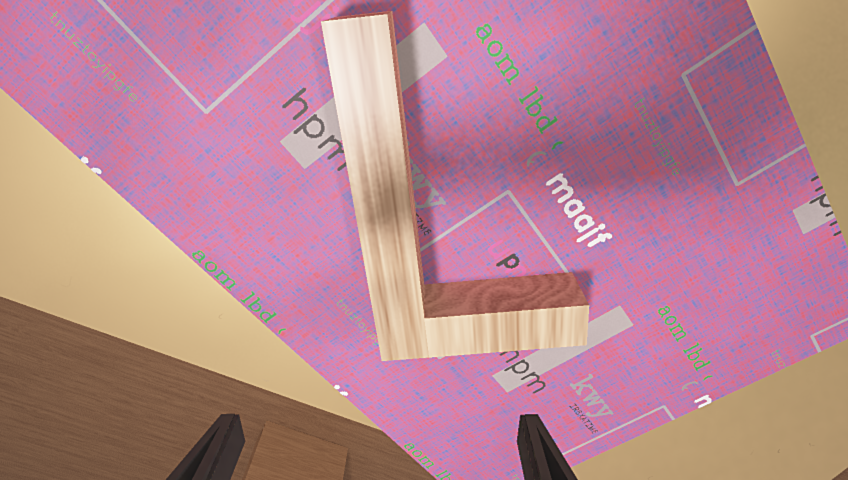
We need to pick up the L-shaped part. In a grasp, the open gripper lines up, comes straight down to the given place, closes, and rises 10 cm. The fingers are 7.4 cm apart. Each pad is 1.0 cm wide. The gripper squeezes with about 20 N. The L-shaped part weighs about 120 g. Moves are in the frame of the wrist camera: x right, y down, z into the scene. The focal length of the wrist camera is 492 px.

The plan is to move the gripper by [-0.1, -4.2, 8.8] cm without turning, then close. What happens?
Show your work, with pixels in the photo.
Open fingertips: [312, 259] and [478, 259]
Their height above the table: 4.0 cm
Way in: clear.
Between the pads: nothing. They close 0.9 cm short of it.
Answer: The fingers miss it, and close on air.

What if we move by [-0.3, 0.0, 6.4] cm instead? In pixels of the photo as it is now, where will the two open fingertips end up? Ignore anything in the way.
[293, 366] and [478, 366]

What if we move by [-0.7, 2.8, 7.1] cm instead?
[289, 430] and [468, 430]

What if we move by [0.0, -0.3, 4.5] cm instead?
[288, 371] and [494, 371]

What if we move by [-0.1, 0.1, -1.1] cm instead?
[222, 448] and [522, 448]
